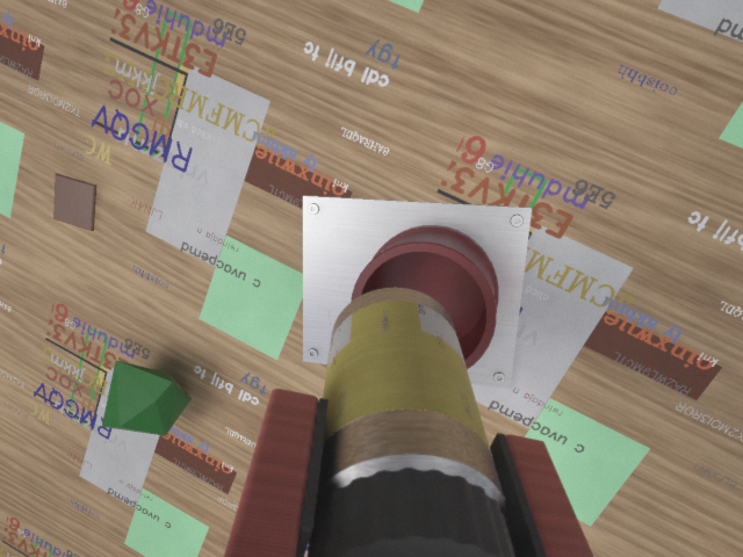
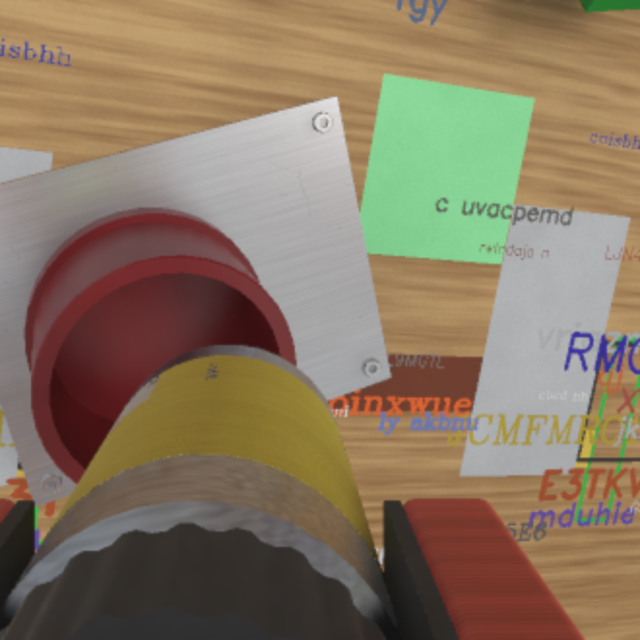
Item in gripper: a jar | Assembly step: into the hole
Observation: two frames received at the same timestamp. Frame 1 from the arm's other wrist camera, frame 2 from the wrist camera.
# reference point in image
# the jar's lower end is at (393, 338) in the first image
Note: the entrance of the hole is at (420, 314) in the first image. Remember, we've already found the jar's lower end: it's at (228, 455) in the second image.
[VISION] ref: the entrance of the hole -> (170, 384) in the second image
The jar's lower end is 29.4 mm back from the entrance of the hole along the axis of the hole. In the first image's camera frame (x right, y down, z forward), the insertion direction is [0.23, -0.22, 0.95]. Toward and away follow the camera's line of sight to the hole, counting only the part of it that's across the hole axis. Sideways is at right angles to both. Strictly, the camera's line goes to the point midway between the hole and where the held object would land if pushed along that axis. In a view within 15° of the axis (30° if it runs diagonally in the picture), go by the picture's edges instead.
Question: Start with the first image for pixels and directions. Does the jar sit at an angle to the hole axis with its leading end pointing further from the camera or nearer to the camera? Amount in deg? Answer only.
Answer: 9 deg nearer

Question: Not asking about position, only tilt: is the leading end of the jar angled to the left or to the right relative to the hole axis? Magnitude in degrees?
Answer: 17 deg left

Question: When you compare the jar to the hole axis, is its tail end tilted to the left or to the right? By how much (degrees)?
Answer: 17 deg right
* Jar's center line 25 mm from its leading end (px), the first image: (397, 392)
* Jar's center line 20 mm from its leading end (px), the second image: (221, 507)
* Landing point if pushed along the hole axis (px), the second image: (195, 380)
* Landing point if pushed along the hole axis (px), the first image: (407, 310)
